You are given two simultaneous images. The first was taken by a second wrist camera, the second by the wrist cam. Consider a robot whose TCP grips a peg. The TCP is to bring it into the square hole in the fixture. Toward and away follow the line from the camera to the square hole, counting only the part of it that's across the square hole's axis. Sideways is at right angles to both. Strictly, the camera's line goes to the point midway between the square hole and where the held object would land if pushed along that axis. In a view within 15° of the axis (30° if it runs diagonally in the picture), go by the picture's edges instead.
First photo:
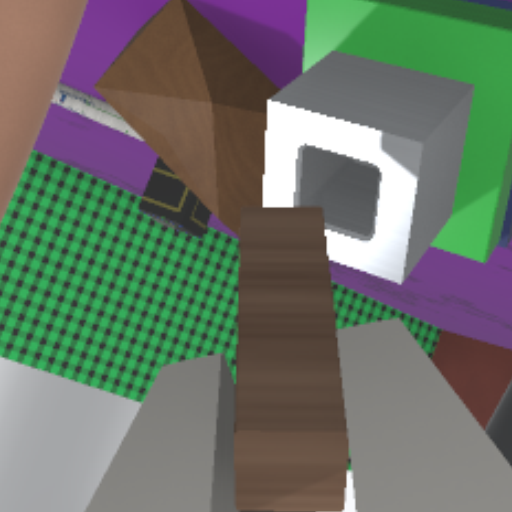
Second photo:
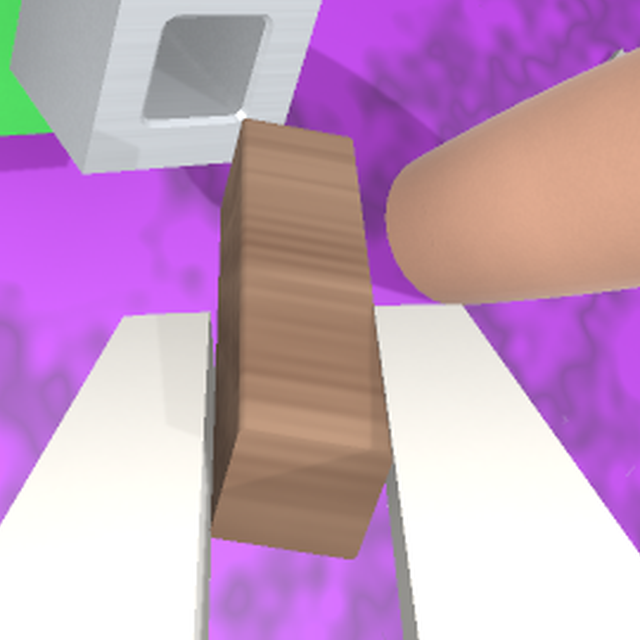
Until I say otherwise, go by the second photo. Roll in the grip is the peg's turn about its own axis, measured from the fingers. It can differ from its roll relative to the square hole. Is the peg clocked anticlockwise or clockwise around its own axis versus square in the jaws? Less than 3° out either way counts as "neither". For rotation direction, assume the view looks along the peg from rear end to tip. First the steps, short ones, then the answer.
Across its tip, its midline runs from (231, 164) to (340, 184)
Square in the fingers, that would run from (230, 176) to (342, 172)
So it's rolled about 15° clockwise
Final answer: Clockwise
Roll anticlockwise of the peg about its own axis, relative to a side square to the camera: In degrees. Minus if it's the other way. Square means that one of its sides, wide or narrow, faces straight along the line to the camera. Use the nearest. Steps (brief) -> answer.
Across its tip, its midline runs from (231, 164) to (340, 184)
Square to the camera, that would run from (230, 176) to (342, 172)
So it's rolled about 15° clockwise
Final answer: -15
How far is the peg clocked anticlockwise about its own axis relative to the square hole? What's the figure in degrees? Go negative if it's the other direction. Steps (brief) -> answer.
Across its tip, its midline runs from (231, 164) to (340, 184)
Matched to the square hole, that would run from (231, 162) to (339, 186)
So it's rolled about 2° anticlockwise
Final answer: 2
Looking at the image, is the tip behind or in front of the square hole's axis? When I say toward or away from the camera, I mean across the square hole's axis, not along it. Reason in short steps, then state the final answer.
The second photo: tip at (285, 174), square hole at (207, 71)
The first photo: tip at (281, 240), square hole at (335, 193)
Let g be the gap along the axis, d the offset away from the second photo's camera, and s the offset to the right in the second photo
s ≈ -1.3 mm
In the second photo it looks 15.5 mm out along the axis: 0.68 g + 0.74 d = 15.5
In the first photo it looks -1.0 mm across the axis (right is positive): -0.99 d - 0.17 s = -1.0
Solving: g = 21.5 mm, d = 1.2 mm
Final answer: Behind
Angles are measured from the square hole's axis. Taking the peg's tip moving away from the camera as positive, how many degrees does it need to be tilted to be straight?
-22°
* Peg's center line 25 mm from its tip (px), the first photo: (285, 335)
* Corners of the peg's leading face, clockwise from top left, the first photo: (240, 205), (323, 206), (319, 274), (240, 273)
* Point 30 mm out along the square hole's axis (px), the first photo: (256, 275)
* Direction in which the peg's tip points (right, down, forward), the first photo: [0.02, -0.51, 0.86]
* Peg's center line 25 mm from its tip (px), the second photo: (291, 306)
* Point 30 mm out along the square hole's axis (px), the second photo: (326, 202)
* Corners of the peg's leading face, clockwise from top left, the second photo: (242, 117), (354, 138), (326, 229), (220, 209)
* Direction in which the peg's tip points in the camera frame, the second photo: [0.02, -0.51, 0.86]
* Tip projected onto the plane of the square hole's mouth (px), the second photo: (204, 83)
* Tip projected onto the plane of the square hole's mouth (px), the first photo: (336, 184)
